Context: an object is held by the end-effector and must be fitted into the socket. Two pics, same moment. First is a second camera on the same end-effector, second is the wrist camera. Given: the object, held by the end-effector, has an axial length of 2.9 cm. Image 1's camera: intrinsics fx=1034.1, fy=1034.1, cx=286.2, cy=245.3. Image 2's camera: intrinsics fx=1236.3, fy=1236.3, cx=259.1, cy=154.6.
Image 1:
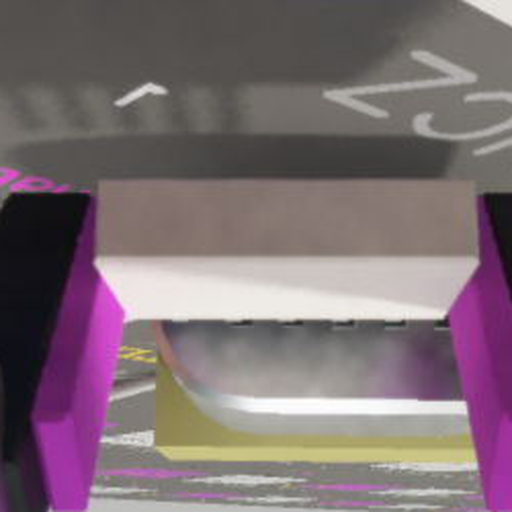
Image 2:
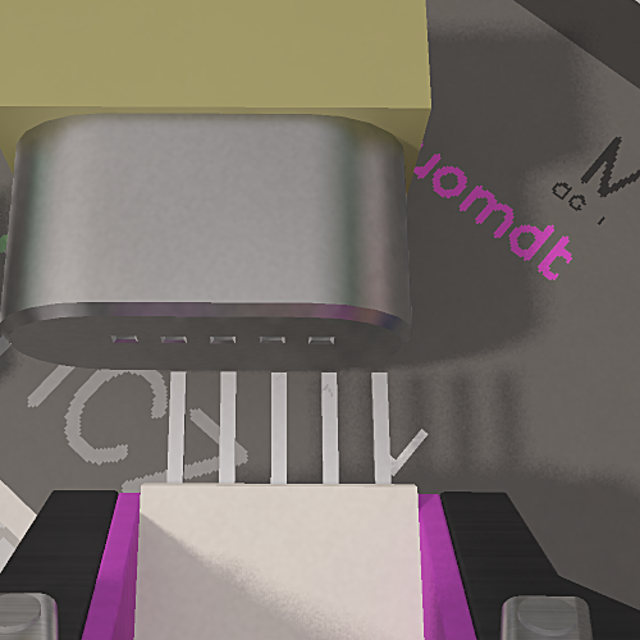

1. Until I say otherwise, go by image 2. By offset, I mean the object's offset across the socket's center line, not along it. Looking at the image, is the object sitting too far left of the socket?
No
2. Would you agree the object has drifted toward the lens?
Yes
